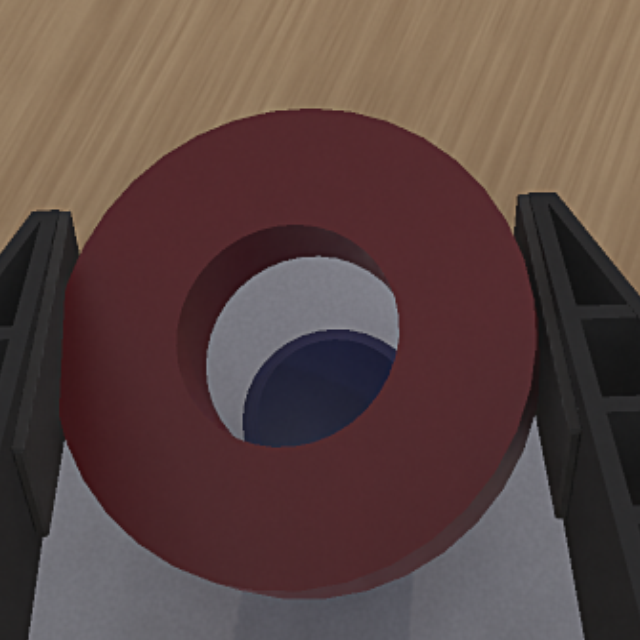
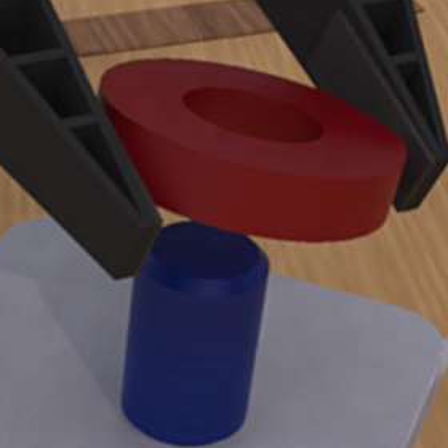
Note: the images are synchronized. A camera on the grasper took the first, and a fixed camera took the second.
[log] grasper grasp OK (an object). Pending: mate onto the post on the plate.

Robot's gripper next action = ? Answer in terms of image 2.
Tilt the object's tail end 7° left and 10° to the near side, pivoting on its leading end. Move the object 3.7 mm left. Then push it straight on.

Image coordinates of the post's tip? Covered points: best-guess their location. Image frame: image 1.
(336,414)

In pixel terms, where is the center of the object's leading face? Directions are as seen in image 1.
(308,357)

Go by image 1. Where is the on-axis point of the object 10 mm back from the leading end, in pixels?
(287,333)

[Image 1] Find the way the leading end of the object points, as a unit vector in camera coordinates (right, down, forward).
[0.21, 0.38, 0.90]

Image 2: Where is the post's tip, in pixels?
(204,249)

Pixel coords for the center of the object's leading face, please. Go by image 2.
(236,176)

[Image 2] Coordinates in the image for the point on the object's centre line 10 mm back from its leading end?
(252,118)

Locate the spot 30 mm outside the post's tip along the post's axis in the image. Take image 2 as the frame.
(225,86)

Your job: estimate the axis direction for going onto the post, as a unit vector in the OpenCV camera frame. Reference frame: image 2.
[-0.06, 0.81, 0.59]

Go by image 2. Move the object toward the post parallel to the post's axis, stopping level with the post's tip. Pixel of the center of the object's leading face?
(226,252)

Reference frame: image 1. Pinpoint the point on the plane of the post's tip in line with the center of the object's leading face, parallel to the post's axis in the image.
(311,396)

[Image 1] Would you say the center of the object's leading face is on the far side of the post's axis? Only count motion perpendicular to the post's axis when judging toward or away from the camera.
yes

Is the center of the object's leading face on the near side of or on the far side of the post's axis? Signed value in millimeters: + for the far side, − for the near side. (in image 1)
2.3

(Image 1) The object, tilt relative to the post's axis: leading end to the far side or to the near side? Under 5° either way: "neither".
neither

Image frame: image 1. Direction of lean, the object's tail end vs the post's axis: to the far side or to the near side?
near side
